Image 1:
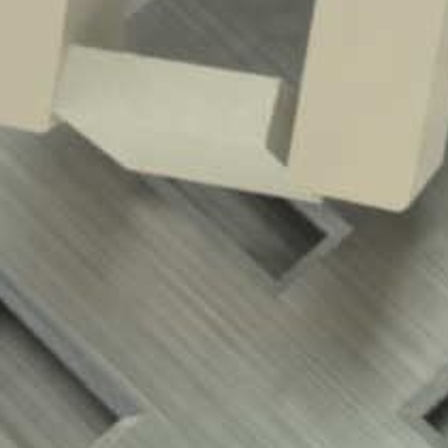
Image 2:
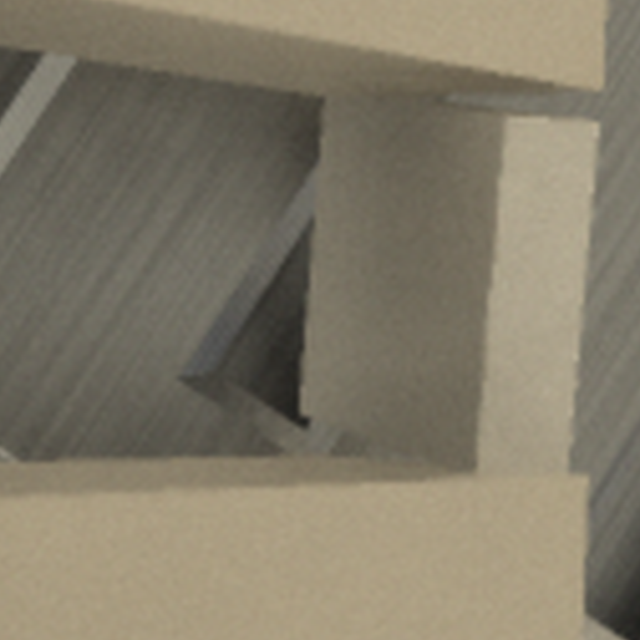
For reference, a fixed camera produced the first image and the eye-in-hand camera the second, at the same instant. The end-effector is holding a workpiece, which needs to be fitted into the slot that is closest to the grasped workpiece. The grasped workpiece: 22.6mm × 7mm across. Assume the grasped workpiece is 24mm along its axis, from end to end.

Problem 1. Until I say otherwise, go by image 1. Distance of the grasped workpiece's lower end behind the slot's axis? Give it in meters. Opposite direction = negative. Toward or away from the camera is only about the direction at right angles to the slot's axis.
0.001
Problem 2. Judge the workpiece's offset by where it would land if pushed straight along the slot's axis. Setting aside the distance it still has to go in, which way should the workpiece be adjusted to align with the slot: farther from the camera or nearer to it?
Nearer
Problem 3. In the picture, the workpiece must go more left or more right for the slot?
More left
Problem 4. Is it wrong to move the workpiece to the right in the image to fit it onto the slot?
Yes
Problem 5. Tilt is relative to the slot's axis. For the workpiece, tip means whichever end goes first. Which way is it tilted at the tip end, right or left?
right
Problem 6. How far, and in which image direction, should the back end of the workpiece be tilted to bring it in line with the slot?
13° to the right
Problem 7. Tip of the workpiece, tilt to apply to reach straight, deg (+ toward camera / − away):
11°
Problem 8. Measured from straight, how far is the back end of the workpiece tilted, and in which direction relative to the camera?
11°, toward the camera
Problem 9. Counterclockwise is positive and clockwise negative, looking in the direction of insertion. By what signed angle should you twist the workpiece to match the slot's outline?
-31°
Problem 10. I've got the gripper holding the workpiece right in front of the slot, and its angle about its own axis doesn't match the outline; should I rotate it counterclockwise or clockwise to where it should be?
Rotate it 31° clockwise.
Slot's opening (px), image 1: (228, 185)
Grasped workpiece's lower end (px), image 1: (231, 155)
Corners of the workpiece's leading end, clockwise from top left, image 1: (143, 109), (336, 142), (321, 204), (127, 169)
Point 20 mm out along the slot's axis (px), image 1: (212, 95)
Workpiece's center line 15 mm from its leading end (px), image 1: (191, 118)
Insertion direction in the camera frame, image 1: [0.01, 0.50, 0.87]
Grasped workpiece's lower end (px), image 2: (355, 254)
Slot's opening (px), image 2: (351, 263)
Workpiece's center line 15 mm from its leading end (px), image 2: (462, 281)
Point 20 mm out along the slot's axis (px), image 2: (418, 258)
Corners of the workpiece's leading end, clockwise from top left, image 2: (324, 91), (412, 97), (385, 414), (297, 413)
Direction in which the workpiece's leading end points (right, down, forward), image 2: [-0.48, -0.12, 0.87]
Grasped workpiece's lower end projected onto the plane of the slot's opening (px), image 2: (338, 256)
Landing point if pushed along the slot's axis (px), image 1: (235, 179)
